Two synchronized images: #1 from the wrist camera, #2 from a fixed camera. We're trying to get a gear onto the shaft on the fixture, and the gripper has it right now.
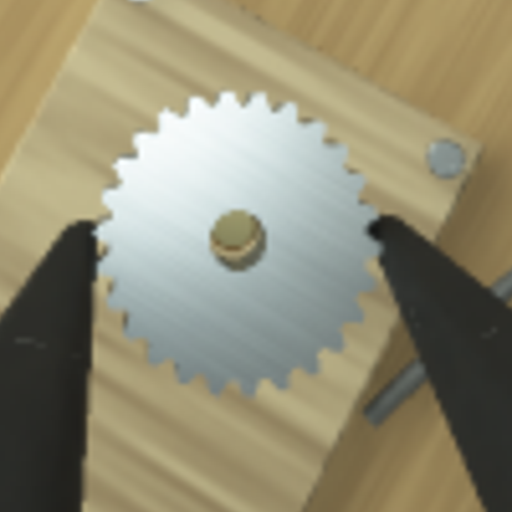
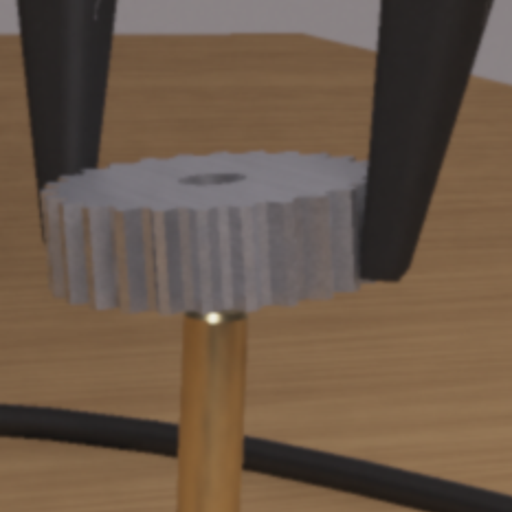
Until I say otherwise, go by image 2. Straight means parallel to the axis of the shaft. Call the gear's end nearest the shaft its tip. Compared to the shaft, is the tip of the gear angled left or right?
Right.

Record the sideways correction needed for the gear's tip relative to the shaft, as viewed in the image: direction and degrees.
Left, 6°

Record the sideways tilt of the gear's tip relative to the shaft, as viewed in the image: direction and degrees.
Right, 6°
